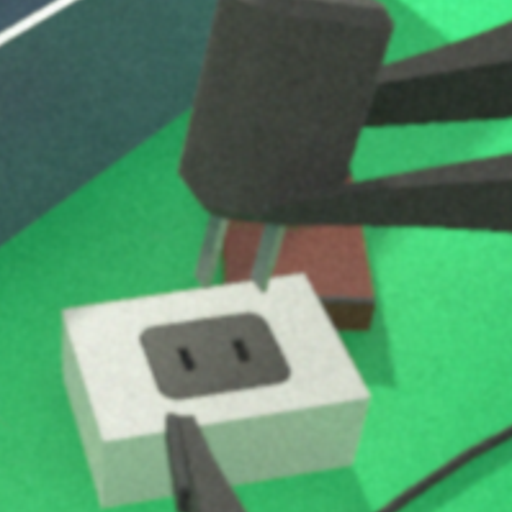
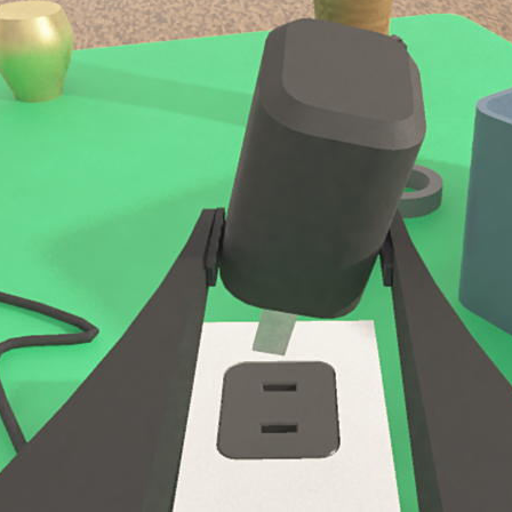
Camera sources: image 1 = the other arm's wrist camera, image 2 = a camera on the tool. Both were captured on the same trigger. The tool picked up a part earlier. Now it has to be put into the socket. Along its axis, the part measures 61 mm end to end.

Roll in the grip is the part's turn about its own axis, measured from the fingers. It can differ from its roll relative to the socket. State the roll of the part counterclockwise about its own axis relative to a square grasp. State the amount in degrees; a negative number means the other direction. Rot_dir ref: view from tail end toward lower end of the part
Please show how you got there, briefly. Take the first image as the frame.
Across its lower end, its midline runs from [198, 283] to [261, 287]
Square in the fingers, that would run from [198, 283] to [260, 286]
So it's rolled about 2° clockwise
=> -2
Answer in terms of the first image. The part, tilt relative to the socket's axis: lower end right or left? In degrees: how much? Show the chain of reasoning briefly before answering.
Lower end at [229, 285]
50 mm back along its center line: [295, 46]
If it were straight, that would be at [255, 71]
The difference has a component of 38.2 px right
At about 5.53 px/mm, that's 38.2 / 5.53 = 6.9 mm
Its tail end leans asin(6.9 / 50) = 8° that way, so its lower end points left
=> 8 degrees left
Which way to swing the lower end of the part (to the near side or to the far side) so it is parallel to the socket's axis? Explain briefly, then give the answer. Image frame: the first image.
If it were straight, the part would be seen about 50° from end-on
It's seen about 67° from end-on
Its tail end leans 67 - 50 = 17° to the far side, so its lower end points to the near side
=> far side
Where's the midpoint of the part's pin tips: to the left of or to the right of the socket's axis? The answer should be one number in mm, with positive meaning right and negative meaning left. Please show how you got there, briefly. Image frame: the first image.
Lower end at [229, 285], socket at [214, 354]
Gap along the axis ≈ 21.3 mm
Pushed straight in, it lands at [221, 357]
Its miss has a component of 7.5 px right
Scale that way ≈ 4.51 px/mm
Offset = 7.5 / 4.51 = 1.7 mm
=> 1.7
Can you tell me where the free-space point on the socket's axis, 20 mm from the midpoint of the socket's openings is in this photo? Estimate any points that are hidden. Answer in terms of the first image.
[221, 286]
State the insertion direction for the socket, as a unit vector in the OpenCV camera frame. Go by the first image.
[0.01, 0.68, 0.73]
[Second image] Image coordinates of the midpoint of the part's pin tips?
[270, 326]
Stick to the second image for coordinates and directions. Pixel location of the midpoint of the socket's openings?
[279, 406]
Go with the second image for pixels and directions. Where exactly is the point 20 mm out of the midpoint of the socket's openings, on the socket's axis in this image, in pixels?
[277, 327]
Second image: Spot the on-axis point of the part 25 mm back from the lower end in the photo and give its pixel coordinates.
[297, 235]
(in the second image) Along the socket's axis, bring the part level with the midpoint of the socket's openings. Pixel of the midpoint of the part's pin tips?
[272, 410]
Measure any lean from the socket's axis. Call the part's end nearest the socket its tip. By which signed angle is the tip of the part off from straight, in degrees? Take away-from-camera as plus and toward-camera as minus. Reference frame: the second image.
+14°
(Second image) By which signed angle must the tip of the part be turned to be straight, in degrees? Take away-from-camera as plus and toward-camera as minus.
-14°
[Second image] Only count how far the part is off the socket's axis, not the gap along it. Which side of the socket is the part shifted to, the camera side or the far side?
The camera side, 1.2 mm.
